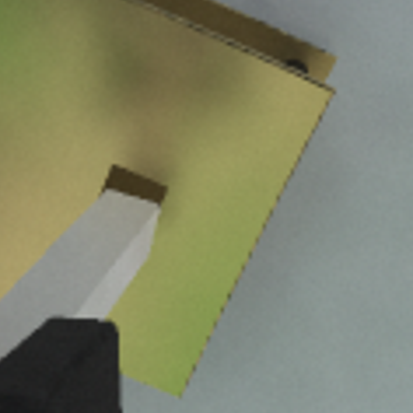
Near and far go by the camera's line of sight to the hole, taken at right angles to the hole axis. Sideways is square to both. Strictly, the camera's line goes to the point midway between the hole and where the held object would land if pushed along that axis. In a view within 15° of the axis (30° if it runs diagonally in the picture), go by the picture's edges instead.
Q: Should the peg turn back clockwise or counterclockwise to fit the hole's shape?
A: clockwise
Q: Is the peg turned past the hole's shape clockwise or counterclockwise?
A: counterclockwise
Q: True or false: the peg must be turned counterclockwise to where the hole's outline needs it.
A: False
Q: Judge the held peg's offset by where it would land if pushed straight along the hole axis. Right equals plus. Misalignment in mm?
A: 1.4 mm
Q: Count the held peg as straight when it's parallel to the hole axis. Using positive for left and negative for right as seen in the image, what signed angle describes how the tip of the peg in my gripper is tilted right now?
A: -5°
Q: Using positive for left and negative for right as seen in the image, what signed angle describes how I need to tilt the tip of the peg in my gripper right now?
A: 5°
